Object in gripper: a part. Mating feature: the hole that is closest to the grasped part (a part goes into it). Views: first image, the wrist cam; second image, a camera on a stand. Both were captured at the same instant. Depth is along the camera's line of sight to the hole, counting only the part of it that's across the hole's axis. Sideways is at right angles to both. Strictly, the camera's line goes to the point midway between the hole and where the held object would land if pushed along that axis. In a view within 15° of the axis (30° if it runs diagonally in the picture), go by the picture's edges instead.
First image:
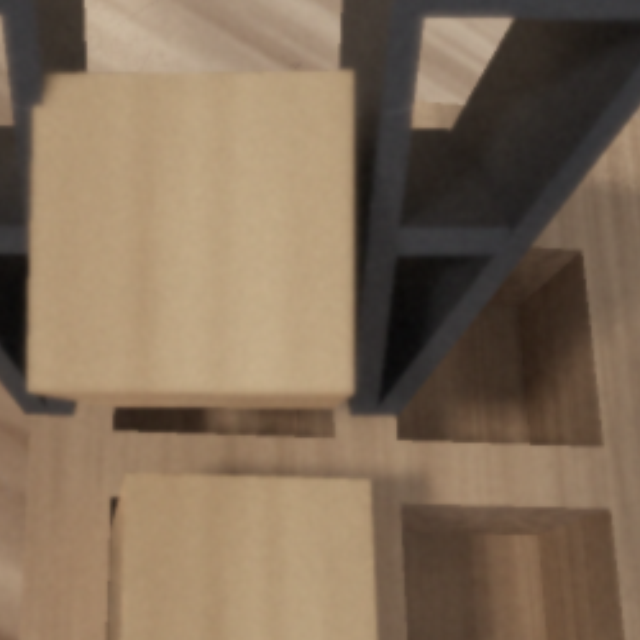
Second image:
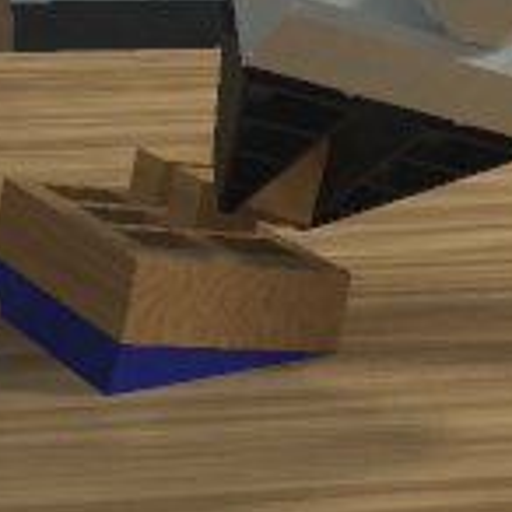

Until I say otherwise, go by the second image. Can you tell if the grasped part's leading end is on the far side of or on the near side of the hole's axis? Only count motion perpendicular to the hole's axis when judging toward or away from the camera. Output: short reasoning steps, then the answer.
The second image: tip at [262, 216], hole at [251, 245]
The first image: tip at [222, 296], hole at [225, 328]
Let g be the gap along the axis, d the offset away from the second image's camera, and s the offset to the right in the second image
s ≈ 1.3 mm
In the second image it looks 8.2 mm out along the axis: 0.98 g + 0.19 d = 8.2
In the first image it looks 2.4 mm out along the axis: 0.36 g - 0.93 d + 0.1 s = 2.4
Solving: g = 8.2 mm, d = 0.7 mm
=> far side
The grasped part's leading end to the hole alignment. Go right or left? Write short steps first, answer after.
Tip at [262, 216], hole at [251, 245]
Gap along the axis ≈ 8.2 mm
Pushed straight in, it lands at [256, 246]
Its miss has a component of 4.7 px right
Scale that way ≈ 3.69 px/mm
Offset = 4.7 / 3.69 = 1.3 mm
=> left
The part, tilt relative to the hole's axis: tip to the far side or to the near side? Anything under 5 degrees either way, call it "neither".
near side
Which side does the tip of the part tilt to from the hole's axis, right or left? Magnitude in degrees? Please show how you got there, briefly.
Tip at [262, 216]
10 mm back along its center line: [271, 181]
If it were straight, that would be at [269, 180]
The difference has a component of 2.3 px right
At about 3.68 px/mm, that's 2.3 / 3.68 = 0.6 mm
Its rear end leans asin(0.6 / 10) = 3° that way, so its tip points left
=> left, 3 degrees
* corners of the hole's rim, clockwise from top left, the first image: [119, 222], [328, 235], [335, 438], [112, 431]
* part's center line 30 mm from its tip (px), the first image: [191, 230]
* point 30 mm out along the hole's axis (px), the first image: [288, 184]
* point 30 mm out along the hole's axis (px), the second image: [272, 138]
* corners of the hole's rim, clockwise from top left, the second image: [202, 234], [268, 238], [301, 257], [234, 252]
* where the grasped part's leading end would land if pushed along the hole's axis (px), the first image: [209, 328]
